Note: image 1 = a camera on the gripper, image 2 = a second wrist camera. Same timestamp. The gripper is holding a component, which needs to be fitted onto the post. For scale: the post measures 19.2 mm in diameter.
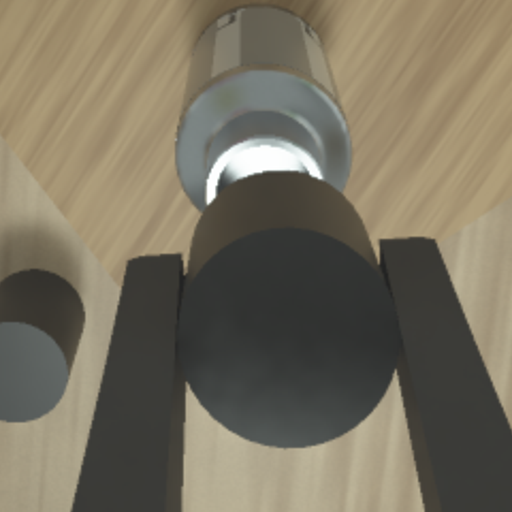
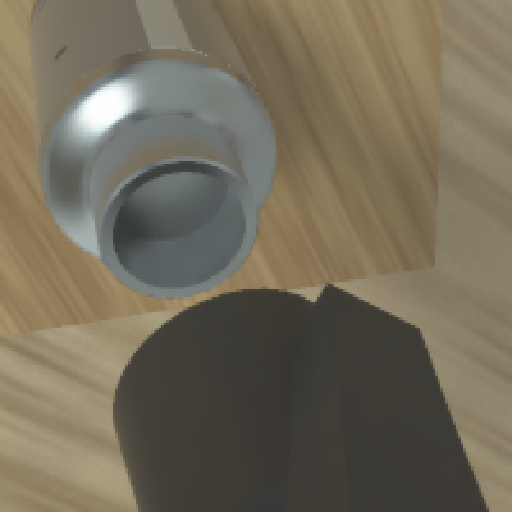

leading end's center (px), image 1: (280, 259)
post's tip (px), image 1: (265, 194)
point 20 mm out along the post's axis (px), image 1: (268, 258)
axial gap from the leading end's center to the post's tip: 24.9 mm
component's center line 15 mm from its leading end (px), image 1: (285, 308)
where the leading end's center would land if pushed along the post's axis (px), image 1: (274, 179)
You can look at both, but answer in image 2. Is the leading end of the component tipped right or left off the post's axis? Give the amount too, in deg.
5° left
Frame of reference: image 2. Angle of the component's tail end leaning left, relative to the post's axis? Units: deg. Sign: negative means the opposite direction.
-5
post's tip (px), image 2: (180, 231)
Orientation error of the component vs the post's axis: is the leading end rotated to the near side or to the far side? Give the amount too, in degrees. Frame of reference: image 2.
5° to the near side
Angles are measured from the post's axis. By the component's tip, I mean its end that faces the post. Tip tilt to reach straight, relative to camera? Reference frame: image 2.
5° away from the camera.
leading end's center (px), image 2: (231, 385)
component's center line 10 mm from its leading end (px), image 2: (263, 461)
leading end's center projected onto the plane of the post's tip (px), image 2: (191, 249)
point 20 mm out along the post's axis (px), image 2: (209, 335)
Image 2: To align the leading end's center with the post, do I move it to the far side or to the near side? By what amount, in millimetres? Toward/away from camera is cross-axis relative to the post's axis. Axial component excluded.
2.8 mm to the near side
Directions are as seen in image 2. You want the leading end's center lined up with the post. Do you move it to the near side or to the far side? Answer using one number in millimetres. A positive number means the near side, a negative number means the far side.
+2.8
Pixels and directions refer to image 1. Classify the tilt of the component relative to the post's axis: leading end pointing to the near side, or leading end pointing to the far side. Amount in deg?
7° to the far side
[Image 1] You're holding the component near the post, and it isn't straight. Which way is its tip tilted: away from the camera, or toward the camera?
away
